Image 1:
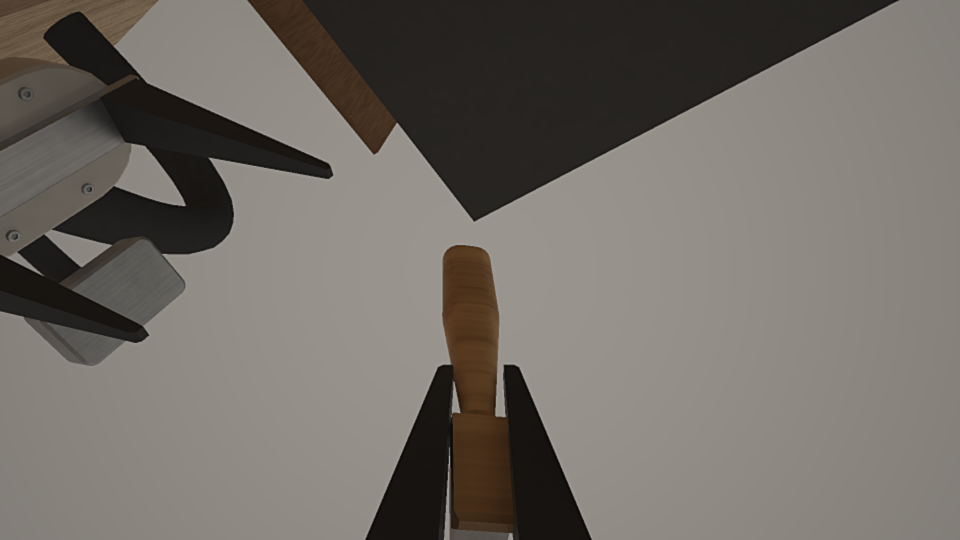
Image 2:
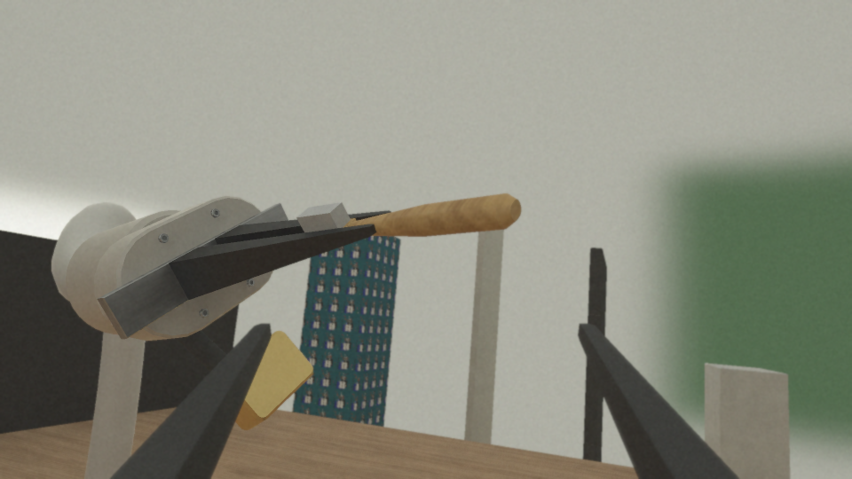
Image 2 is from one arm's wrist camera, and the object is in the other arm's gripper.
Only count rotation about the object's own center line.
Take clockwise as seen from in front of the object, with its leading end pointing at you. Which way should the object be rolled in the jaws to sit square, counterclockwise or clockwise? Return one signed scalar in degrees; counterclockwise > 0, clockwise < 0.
-9
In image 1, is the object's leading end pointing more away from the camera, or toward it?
away
